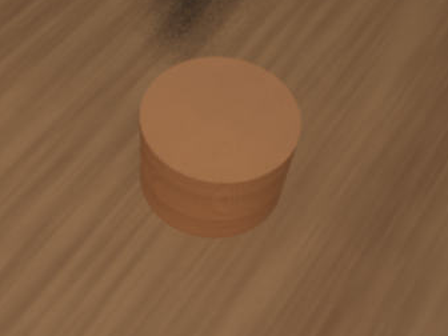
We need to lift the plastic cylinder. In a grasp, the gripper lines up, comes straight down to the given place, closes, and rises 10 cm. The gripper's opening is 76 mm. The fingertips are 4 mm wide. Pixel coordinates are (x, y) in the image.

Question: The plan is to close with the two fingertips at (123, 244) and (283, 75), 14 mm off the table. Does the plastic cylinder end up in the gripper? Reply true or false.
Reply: true
